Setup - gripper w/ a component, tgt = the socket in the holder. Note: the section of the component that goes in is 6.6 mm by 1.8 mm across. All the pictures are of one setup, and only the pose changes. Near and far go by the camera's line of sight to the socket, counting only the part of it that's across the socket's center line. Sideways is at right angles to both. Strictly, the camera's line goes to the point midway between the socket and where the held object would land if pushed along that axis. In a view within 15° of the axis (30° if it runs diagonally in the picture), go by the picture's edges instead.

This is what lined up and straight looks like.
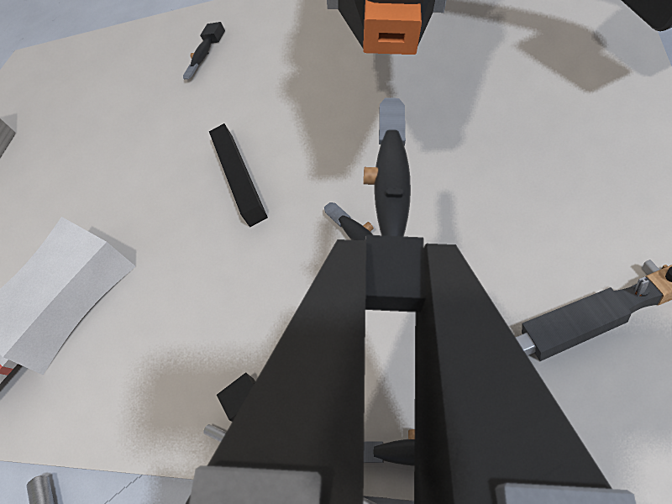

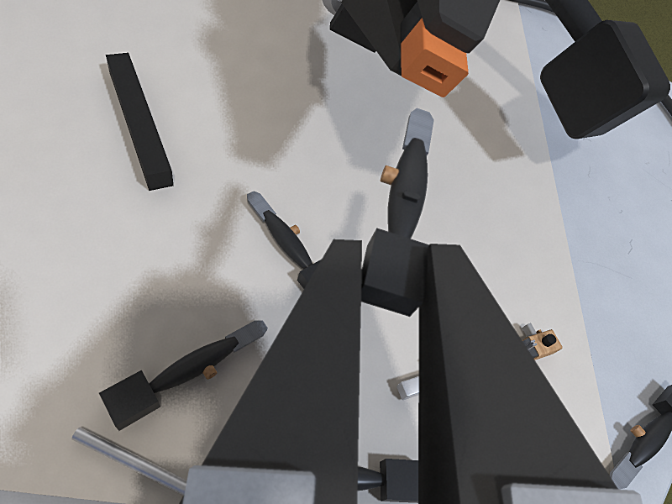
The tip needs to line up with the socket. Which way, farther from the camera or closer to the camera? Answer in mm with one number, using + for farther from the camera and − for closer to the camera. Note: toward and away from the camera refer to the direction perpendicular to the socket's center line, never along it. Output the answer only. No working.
2

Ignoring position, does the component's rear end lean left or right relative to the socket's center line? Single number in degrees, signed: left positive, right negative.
8

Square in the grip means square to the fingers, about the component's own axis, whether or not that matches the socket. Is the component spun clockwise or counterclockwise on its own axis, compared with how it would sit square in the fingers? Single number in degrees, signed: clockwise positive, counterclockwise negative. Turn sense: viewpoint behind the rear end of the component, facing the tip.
13

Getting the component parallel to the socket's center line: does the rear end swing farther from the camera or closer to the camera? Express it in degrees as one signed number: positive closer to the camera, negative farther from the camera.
-7

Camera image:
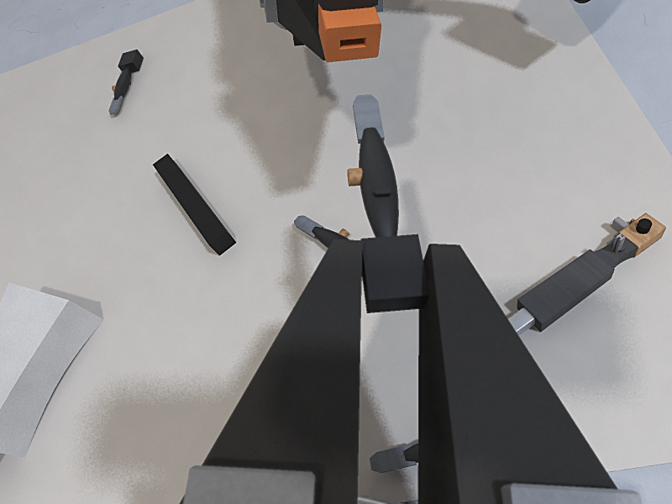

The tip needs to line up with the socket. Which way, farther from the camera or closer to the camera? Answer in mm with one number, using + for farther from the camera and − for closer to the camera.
2

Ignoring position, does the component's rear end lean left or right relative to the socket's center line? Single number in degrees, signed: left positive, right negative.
5

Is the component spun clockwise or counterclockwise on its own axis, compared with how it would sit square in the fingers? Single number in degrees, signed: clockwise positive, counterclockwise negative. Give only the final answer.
0

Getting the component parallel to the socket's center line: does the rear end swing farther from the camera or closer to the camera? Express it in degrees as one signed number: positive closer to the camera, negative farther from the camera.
1

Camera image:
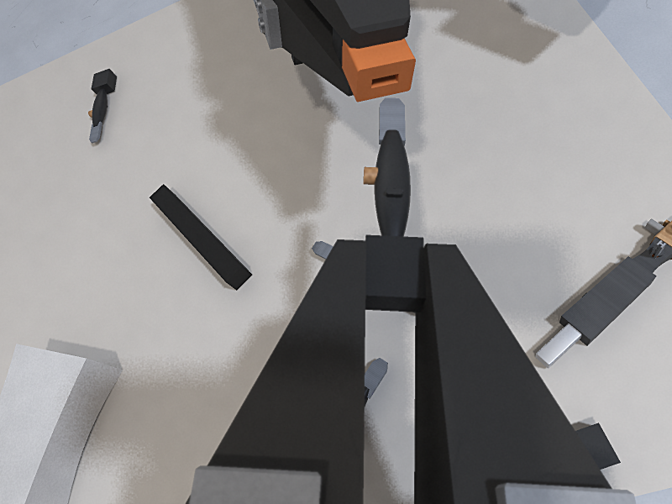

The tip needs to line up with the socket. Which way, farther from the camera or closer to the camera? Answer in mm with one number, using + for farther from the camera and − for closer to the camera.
-1

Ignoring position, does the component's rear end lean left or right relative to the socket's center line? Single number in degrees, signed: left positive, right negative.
17

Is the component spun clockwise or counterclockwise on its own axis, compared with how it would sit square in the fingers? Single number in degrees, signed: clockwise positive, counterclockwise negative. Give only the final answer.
0

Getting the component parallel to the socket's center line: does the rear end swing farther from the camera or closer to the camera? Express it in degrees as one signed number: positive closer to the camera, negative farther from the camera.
-10

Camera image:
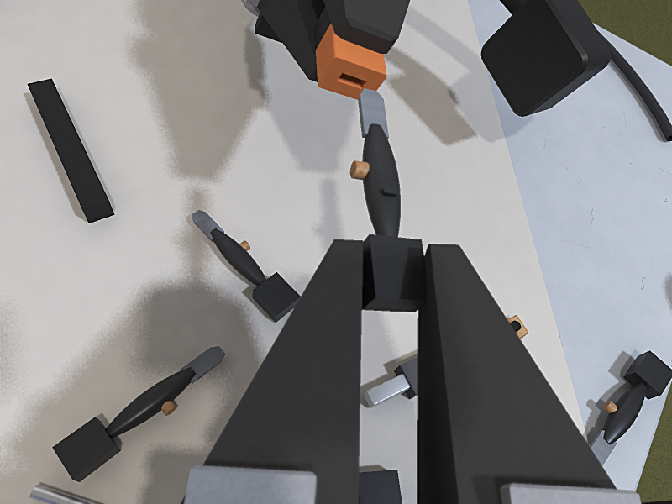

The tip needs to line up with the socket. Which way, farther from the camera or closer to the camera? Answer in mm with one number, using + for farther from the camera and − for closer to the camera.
3

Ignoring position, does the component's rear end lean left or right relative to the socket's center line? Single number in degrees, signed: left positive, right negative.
0

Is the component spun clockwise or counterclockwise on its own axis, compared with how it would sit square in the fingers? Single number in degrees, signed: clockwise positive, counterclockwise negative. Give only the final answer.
19

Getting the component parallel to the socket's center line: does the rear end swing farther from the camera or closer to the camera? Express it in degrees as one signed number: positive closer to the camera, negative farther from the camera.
0

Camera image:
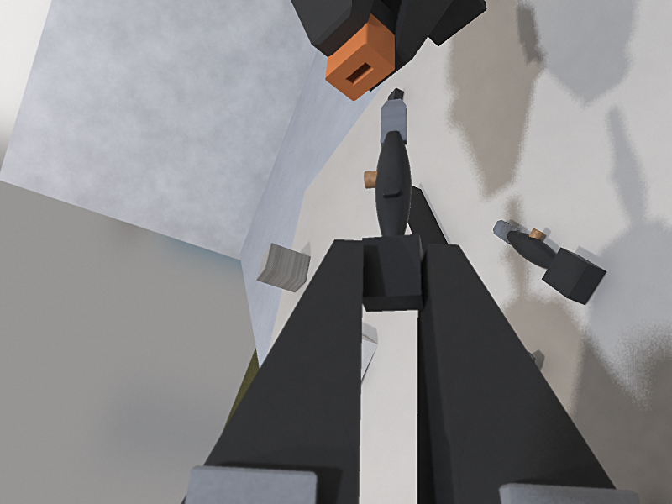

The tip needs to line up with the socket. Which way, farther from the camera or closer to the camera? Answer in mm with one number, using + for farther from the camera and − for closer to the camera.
-4

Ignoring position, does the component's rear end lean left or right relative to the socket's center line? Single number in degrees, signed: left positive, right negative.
0

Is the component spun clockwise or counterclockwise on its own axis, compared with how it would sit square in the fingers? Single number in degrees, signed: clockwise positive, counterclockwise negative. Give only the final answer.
-14

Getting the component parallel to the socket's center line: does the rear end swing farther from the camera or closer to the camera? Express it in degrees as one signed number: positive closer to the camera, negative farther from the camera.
0

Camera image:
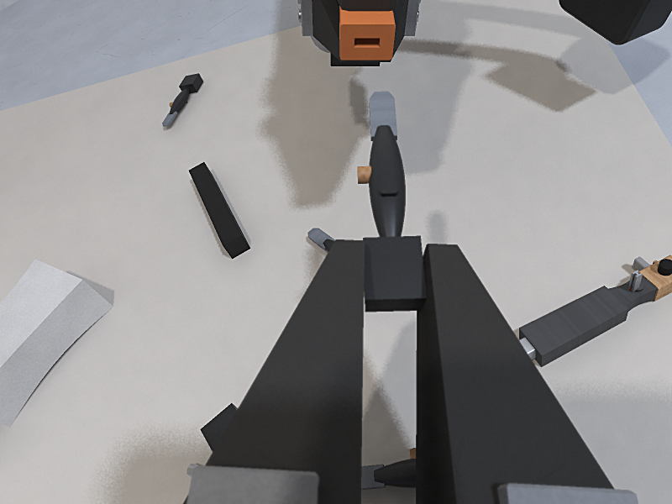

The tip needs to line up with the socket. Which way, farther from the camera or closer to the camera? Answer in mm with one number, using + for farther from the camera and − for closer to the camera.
1

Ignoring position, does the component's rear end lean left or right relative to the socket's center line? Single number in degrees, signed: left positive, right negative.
2

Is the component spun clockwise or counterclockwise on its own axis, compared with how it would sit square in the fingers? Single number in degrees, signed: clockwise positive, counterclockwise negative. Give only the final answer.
-3

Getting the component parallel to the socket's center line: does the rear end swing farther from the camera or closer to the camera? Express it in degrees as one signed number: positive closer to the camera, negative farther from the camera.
10

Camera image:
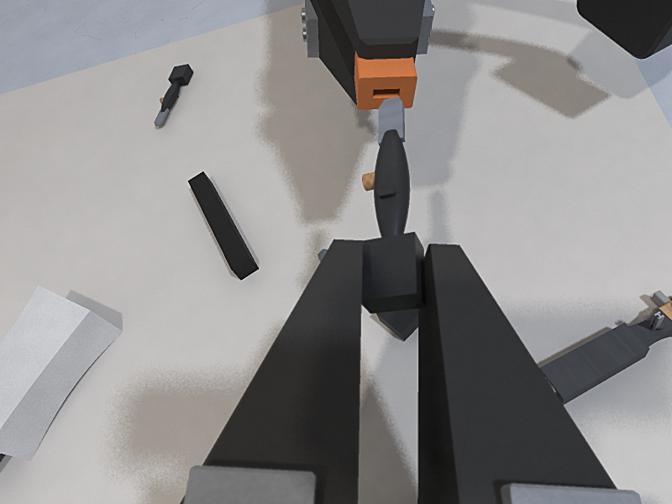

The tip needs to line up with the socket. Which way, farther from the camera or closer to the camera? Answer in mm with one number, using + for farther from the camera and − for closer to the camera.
4

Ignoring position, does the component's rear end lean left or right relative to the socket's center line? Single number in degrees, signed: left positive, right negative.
6

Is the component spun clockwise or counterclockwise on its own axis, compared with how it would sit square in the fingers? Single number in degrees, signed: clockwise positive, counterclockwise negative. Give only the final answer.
-24

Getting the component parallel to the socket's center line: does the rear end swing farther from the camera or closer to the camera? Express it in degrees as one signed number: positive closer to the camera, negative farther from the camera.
1
